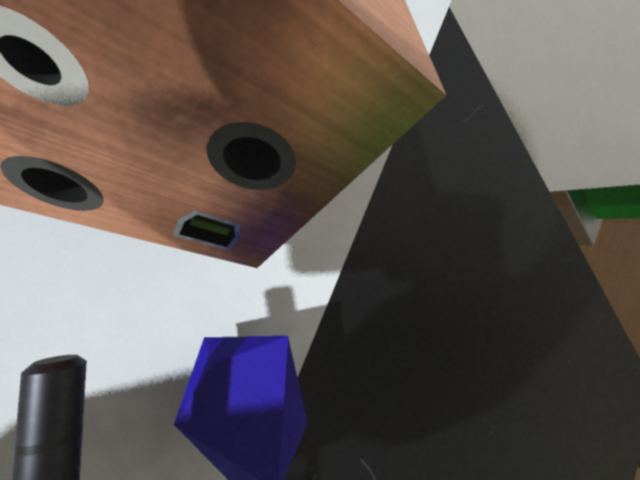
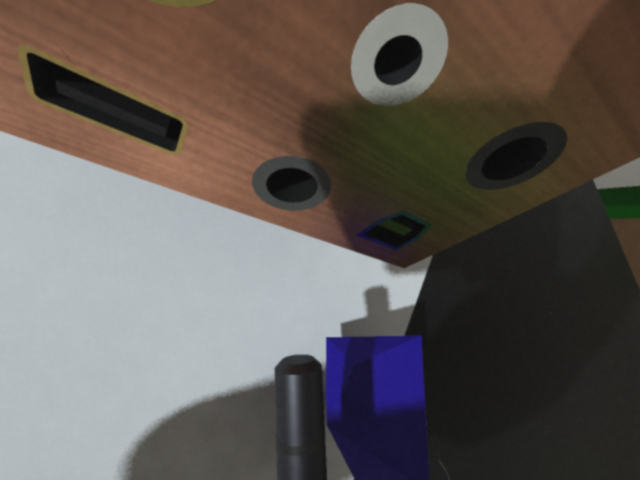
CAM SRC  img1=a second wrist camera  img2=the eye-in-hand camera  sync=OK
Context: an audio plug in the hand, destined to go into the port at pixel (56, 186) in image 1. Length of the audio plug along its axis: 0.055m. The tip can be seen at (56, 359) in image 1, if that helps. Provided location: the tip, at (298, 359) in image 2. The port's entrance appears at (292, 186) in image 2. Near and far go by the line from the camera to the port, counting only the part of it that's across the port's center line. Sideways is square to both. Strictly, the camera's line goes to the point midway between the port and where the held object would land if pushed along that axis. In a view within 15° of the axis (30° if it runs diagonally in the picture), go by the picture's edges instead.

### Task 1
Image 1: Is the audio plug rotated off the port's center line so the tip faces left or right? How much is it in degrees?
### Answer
left, 18 degrees

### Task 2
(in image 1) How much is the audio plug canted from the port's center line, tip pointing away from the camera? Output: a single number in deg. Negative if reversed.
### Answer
-16

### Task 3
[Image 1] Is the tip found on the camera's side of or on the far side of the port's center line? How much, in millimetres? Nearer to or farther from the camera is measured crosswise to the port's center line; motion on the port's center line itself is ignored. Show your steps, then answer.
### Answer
Image 1: tip at (56, 359), port at (56, 186)
Image 2: tip at (298, 359), port at (292, 186)
Let g be the gap along the axis, d the offset away from image 1's camera, and s the offset to the right in image 1
s ≈ 8.6 mm
In image 1 it looks 20.9 mm out along the axis: 0.87 g + 0.5 d - 0.05 s = 20.9
In image 2 it looks 2.0 mm across the axis (right is positive): -0.63 d + 0.78 s = 2.0
Solving: g = 20.2 mm, d = 7.5 mm
Answer: far side, 7.5 mm
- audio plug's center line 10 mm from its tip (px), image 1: (50, 440)
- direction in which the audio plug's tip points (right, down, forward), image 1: [-0.05, -0.99, 0.13]
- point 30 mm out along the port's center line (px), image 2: (277, 467)
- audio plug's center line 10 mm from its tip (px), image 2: (300, 440)
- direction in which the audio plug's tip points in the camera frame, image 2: [-0.05, -0.99, 0.13]
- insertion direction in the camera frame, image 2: [-0.01, -0.85, 0.52]
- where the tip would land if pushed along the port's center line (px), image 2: (301, 231)
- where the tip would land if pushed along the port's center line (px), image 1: (113, 231)

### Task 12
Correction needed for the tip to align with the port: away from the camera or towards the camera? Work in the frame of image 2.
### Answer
towards

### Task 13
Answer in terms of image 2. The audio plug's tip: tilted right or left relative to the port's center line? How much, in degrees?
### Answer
left, 4 degrees

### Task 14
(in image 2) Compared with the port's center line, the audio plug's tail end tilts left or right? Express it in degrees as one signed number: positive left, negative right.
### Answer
-4

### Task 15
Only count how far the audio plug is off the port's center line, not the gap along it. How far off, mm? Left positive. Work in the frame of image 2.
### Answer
-1.7 mm

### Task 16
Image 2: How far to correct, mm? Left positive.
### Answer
1.7 mm
